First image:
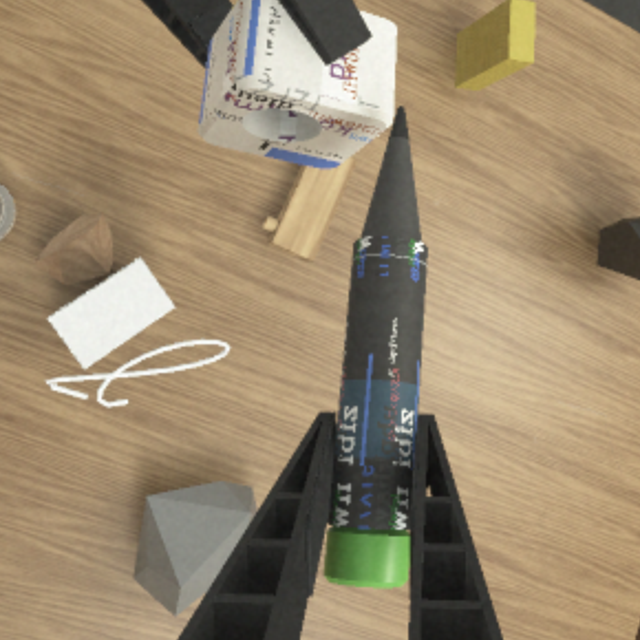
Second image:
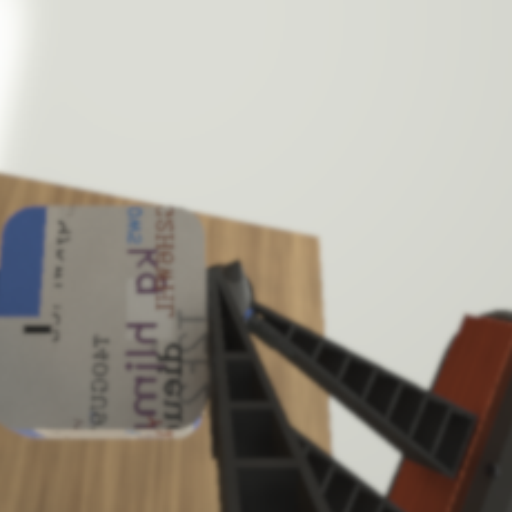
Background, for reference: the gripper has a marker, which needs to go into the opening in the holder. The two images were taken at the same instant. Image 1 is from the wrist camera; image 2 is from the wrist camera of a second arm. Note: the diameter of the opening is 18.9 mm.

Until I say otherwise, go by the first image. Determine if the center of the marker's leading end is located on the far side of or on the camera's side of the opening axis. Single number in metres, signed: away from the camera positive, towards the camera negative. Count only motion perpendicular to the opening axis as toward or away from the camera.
-0.016

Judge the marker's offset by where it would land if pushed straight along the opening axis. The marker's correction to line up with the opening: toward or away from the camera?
Away

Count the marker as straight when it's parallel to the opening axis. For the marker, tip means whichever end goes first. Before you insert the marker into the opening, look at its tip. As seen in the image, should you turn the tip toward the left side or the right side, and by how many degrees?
The left side, 2 degrees

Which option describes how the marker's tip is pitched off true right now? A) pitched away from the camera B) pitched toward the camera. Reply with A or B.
B

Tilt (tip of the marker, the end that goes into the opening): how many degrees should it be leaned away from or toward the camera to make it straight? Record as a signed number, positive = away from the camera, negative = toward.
2°
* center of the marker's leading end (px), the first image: (401, 107)
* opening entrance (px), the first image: (282, 125)
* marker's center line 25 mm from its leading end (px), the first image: (393, 214)
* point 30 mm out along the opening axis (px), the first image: (270, 246)
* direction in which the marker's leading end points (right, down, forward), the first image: [0.06, -0.94, 0.35]
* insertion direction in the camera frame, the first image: [0.02, -0.93, 0.38]
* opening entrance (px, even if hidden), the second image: (119, 353)
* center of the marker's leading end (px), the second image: (237, 263)
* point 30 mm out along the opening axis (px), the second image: (125, 372)
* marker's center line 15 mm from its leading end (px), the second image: (230, 279)
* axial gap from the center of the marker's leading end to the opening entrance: 0.001 m
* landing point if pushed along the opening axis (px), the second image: (238, 262)
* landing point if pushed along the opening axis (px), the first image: (401, 104)

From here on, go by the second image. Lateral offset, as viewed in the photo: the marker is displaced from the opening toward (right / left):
Right

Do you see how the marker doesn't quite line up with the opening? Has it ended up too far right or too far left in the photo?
It's ended up too far right.
